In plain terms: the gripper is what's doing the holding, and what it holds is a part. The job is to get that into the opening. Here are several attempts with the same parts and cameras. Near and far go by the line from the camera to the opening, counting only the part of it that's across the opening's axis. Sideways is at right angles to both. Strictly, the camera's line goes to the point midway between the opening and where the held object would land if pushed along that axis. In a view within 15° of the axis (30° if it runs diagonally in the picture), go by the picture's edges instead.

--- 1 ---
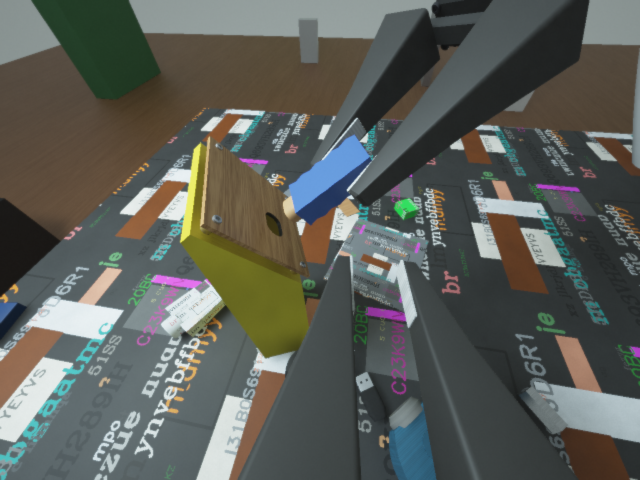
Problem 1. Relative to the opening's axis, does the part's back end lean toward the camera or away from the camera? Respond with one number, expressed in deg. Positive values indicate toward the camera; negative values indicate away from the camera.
-1
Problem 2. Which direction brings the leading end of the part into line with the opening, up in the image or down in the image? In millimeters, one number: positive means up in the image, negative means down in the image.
+0.1

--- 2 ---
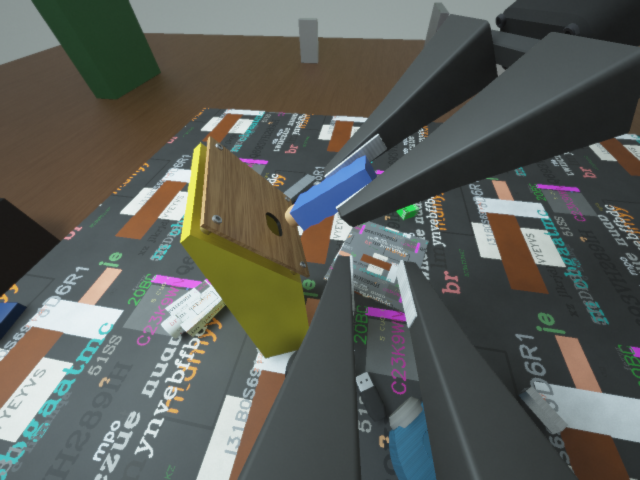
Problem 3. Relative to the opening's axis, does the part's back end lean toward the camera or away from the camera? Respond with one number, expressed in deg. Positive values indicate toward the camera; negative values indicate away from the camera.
+7
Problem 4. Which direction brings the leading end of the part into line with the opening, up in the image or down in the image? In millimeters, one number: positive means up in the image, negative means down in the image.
+3.2

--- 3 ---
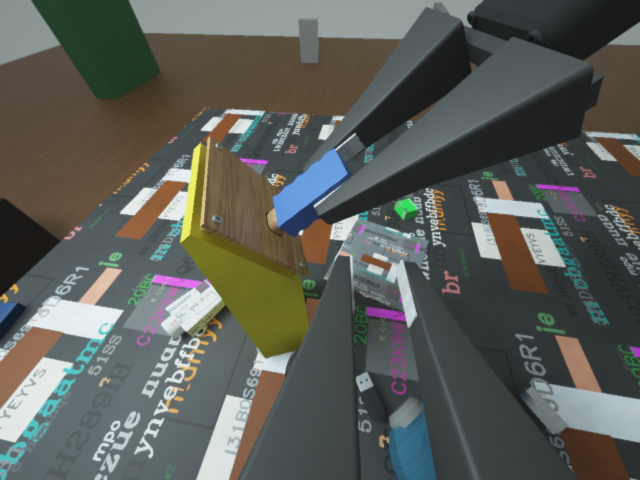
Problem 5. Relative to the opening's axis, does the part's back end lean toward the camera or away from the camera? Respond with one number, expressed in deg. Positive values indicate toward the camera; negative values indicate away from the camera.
0
